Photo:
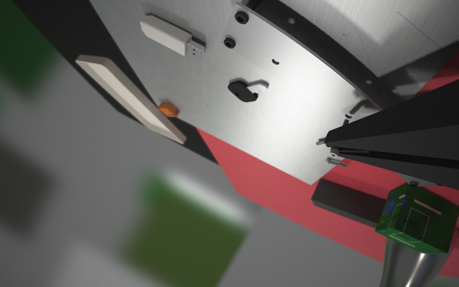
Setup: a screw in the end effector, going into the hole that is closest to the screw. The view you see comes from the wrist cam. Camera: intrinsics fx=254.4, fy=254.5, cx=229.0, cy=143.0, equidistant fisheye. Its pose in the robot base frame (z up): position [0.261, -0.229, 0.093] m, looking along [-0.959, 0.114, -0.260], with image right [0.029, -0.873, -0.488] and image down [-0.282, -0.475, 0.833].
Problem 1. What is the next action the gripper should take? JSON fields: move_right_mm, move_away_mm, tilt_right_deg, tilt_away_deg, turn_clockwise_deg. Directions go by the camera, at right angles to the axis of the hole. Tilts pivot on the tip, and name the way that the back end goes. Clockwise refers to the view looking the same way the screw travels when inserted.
{"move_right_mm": 0.1, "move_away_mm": 0.3, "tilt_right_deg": 0, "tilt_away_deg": 0, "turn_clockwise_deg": 0}
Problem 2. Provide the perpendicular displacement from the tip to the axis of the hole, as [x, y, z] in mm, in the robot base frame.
[-0.2, -0.2, 0.0]
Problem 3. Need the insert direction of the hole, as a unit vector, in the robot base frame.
[0.00, 0.00, -1.00]
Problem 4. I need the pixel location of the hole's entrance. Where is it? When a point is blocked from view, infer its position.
(348, 116)
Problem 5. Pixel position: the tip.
(346, 120)
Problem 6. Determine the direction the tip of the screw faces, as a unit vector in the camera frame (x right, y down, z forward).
[0.49, -0.83, 0.26]
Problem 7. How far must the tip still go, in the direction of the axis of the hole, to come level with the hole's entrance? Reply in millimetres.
3 mm
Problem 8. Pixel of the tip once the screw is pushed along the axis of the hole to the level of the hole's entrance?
(348, 116)
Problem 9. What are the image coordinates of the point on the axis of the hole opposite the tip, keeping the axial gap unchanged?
(346, 120)
